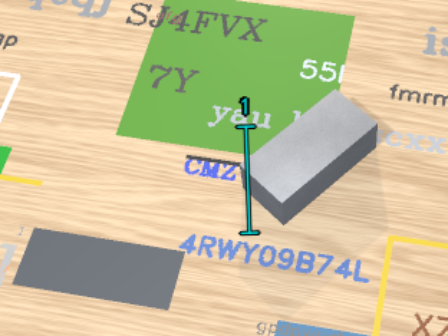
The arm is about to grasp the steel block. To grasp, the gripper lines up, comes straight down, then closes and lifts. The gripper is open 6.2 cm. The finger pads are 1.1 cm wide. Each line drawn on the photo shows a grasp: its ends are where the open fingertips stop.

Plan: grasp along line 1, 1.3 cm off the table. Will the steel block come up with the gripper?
No.
